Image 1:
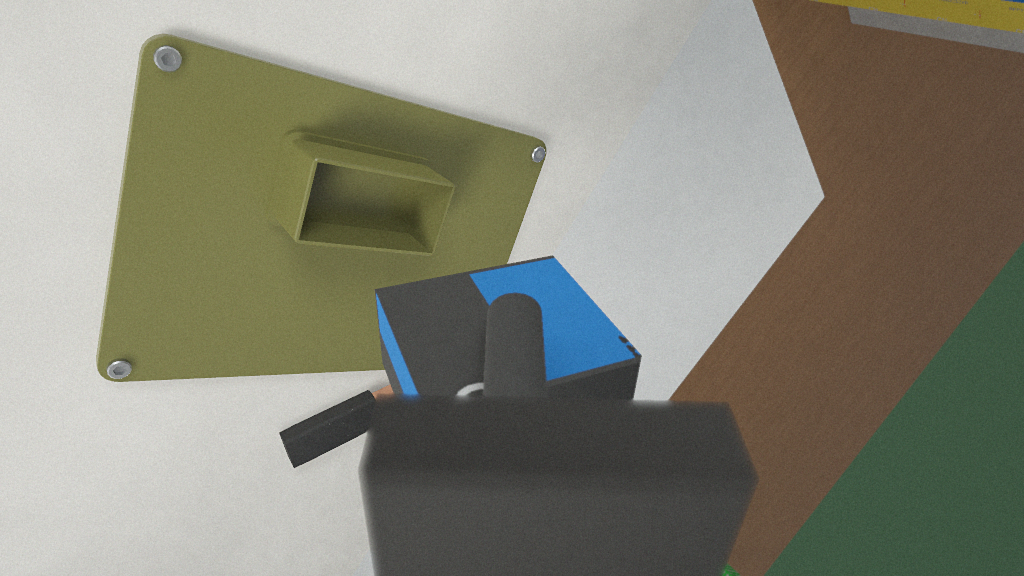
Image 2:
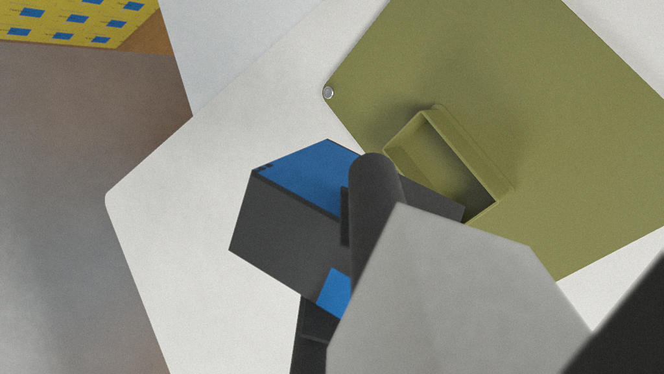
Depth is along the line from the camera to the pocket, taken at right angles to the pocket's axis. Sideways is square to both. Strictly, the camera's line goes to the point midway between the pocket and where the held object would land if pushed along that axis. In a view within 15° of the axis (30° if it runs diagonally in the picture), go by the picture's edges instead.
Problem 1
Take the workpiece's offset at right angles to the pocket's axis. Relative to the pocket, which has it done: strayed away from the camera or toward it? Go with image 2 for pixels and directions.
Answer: toward
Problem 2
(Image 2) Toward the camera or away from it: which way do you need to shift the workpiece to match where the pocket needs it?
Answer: Away
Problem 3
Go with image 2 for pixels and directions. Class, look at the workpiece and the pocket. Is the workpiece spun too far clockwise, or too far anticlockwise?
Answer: anticlockwise
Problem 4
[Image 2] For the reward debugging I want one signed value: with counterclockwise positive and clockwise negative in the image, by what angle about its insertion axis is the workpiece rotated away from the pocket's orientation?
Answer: 22°
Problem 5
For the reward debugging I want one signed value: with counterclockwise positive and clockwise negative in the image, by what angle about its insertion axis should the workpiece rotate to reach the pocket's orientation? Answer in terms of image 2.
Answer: -22°
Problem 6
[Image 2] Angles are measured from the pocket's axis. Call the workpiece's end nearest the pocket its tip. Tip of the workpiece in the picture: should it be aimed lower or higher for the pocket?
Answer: lower
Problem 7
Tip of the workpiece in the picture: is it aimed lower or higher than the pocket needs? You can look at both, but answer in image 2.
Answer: higher
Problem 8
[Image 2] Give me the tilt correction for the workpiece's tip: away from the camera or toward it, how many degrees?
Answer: Toward the camera, 9°
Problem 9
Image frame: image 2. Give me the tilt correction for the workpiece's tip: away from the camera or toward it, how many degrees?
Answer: Toward the camera, 9°
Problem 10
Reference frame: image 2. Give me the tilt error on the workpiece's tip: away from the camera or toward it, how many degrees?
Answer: Away from the camera, 9°
